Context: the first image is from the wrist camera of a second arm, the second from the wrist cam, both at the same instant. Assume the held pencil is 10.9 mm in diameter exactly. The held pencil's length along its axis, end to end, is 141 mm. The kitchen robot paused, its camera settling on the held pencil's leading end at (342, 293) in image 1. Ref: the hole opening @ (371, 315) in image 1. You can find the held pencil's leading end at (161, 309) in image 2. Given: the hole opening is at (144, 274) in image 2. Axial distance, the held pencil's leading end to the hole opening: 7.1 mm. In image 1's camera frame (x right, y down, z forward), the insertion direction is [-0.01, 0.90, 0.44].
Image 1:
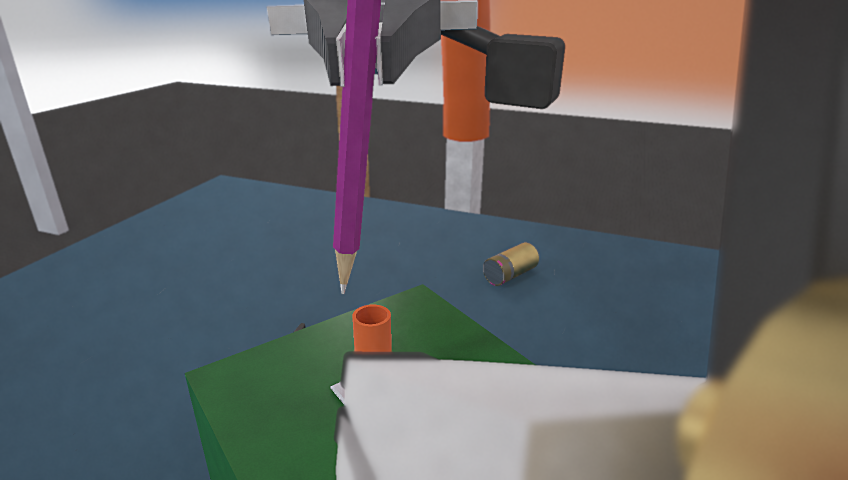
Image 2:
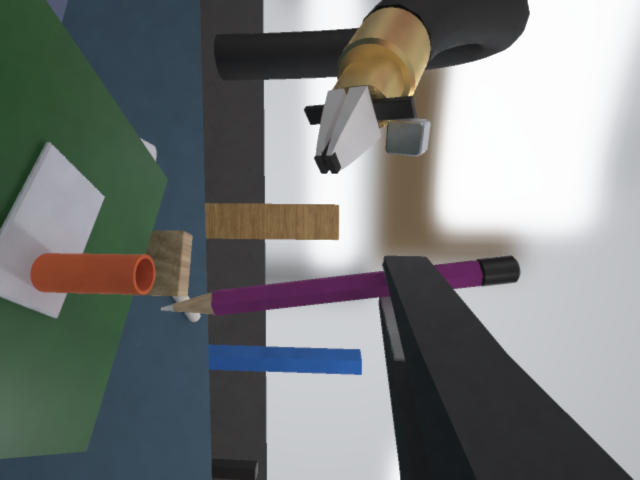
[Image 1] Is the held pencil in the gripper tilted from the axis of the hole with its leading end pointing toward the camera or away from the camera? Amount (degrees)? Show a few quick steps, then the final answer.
If it were straight, the held pencil would be seen about 58° from end-on
It's seen about 54° from end-on
Its tail end leans 58 - 54 = 4° toward the camera, so its leading end points away from the camera
Final answer: away, 4°
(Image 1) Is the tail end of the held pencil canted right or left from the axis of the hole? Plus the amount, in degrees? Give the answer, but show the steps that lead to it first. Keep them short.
Leading end at (342, 293)
50 mm back along its center line: (350, 188)
If it were straight, that would be at (335, 185)
The difference has a component of 15.2 px right
At about 2.59 px/mm, that's 15.2 / 2.59 = 5.9 mm
Its tail end leans asin(5.9 / 50) = 7° that way, so its leading end points left
Final answer: right, 7°
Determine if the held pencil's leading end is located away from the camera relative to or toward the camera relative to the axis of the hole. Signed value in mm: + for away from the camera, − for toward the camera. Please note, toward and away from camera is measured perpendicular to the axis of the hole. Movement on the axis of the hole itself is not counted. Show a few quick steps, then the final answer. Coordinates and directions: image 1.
Image 1: leading end at (342, 293), hole at (371, 315)
Image 2: leading end at (161, 309), hole at (144, 274)
Let g be the gap along the axis, d the offset away from image 1's camera, and s the offset to the right in image 1
s ≈ -11.7 mm
In image 1 it looks 10.0 mm out along the axis: 0.83 g + 0.56 d + 0.02 s = 10.0
In image 2 it looks 6.9 mm out along the axis: 0.87 g - 0.38 d - 0.32 s = 6.9
Solving: g = 7.0 mm, d = 7.8 mm
Final answer: 7.8
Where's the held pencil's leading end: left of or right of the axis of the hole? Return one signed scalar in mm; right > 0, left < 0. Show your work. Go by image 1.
Leading end at (342, 293), hole at (371, 315)
Gap along the axis ≈ 7.1 mm
Pushed straight in, it lands at (343, 307)
Its miss has a component of 27.2 px left
Scale that way ≈ 2.32 px/mm
Offset = 27.2 / 2.32 = 11.7 mm
Final answer: -11.7
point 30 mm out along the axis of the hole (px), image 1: (368, 253)
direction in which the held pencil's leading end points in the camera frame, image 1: [-0.13, 0.86, 0.49]
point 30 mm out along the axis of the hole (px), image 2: (216, 275)
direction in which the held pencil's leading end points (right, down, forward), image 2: [-0.99, 0.12, 0.06]
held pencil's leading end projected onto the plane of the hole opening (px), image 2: (144, 308)
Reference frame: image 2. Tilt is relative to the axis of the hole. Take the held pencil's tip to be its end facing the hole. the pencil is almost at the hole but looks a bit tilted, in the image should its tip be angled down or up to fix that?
its tip should be angled up.
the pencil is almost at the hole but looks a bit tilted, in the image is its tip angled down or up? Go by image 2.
its tip is angled down.
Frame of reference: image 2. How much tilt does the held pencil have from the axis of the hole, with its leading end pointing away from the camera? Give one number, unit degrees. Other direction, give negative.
2
